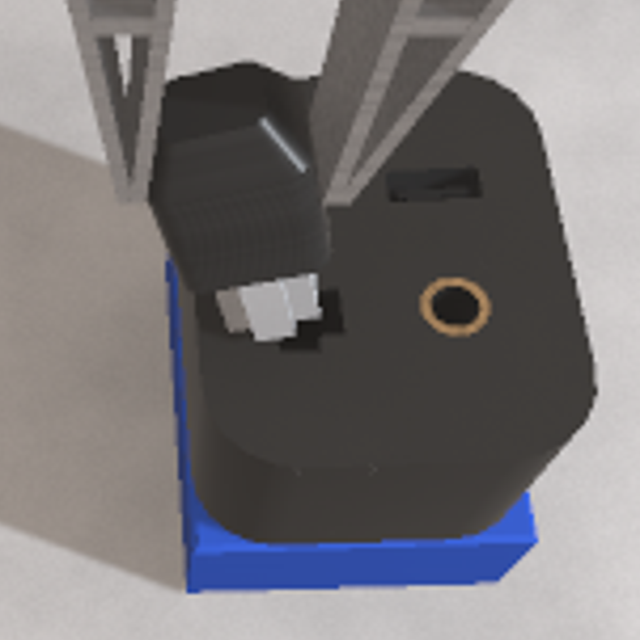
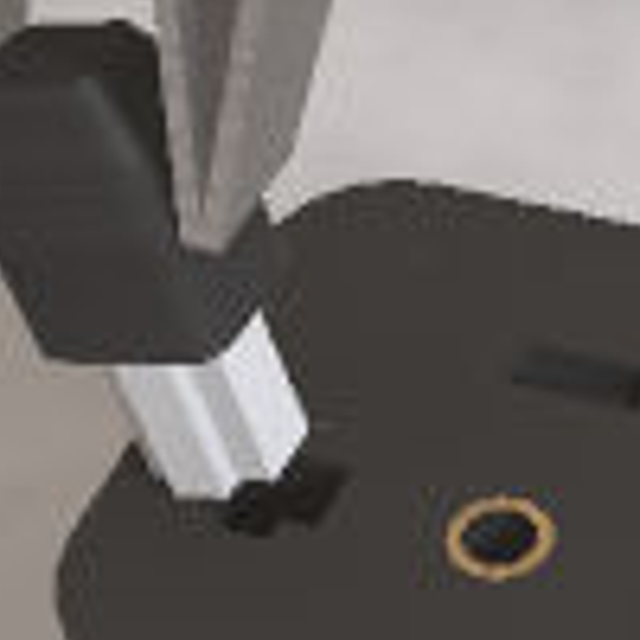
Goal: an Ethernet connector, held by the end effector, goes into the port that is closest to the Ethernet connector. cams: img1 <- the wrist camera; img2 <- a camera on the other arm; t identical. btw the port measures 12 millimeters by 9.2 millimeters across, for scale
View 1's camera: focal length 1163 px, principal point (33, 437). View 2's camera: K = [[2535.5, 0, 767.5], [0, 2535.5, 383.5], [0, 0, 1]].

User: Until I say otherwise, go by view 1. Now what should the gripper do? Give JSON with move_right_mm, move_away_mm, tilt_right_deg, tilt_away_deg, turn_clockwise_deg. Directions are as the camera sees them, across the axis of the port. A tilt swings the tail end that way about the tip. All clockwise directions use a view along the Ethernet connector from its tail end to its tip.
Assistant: {"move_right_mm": 3.2, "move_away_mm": 0.4, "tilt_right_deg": 15, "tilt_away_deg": 0, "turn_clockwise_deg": 0}
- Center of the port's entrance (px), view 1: (295, 313)
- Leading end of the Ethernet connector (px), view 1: (272, 304)
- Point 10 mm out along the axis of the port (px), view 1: (306, 273)
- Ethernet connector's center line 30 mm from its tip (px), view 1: (228, 157)
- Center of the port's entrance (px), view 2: (268, 482)
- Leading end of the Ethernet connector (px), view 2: (232, 455)
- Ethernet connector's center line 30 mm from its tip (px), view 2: (96, 154)
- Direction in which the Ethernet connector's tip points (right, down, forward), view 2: [0.22, 0.78, 0.59]
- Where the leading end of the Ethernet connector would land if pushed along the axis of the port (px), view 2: (236, 469)
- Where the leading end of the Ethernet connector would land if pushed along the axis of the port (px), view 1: (271, 311)
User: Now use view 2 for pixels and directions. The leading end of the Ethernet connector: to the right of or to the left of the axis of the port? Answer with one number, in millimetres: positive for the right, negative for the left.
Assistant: -2
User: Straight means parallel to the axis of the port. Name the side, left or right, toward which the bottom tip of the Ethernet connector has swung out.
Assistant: right
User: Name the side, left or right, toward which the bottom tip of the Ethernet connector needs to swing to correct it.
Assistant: left
